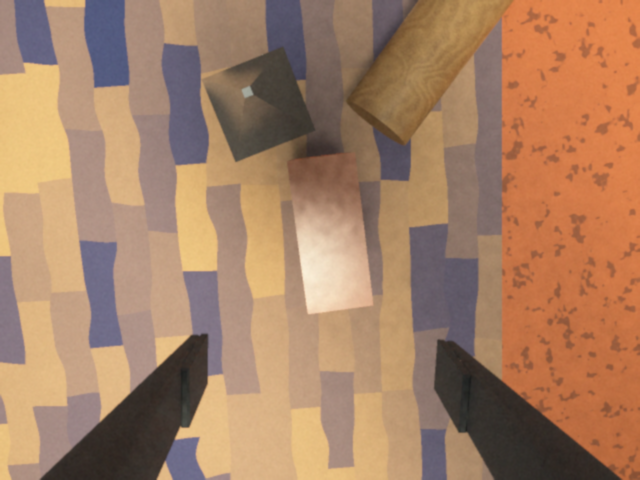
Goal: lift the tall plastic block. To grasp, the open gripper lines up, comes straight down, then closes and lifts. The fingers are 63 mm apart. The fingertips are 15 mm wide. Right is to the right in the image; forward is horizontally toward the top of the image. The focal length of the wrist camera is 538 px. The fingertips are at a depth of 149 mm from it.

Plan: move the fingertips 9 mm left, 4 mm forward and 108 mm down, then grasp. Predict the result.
A finger hits the tall plastic block on the way in.

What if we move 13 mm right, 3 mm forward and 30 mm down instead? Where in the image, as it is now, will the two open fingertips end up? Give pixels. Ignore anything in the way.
[263, 314] and [451, 319]

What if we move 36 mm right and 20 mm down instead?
[334, 333] and [531, 338]

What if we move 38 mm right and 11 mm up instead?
[348, 373] and [588, 378]

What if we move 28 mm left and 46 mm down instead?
[152, 311] and [327, 316]
